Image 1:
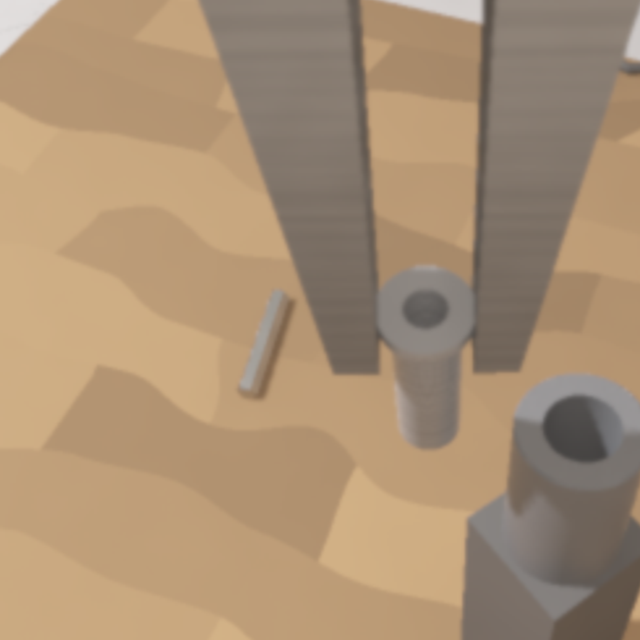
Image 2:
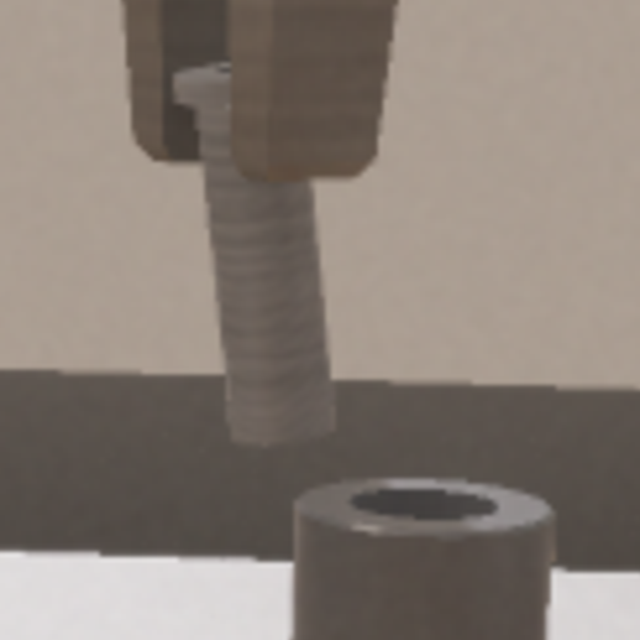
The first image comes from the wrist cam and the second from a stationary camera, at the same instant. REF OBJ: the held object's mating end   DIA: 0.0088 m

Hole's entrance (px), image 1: [582, 428]
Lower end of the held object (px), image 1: [429, 421]
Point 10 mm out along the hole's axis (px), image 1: [591, 386]
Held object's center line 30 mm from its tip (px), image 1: [425, 309]
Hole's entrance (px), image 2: [424, 503]
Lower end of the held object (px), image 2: [283, 432]
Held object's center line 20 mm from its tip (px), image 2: [259, 194]
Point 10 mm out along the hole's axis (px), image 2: [430, 375]
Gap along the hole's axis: 2 mm
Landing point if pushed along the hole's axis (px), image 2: [282, 452]
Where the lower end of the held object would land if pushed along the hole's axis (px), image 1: [429, 428]
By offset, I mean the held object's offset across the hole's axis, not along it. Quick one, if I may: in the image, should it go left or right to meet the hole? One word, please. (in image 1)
right
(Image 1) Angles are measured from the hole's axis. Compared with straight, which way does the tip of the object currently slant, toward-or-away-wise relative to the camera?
Away from the camera
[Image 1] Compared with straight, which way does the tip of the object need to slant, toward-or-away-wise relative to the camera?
Toward the camera
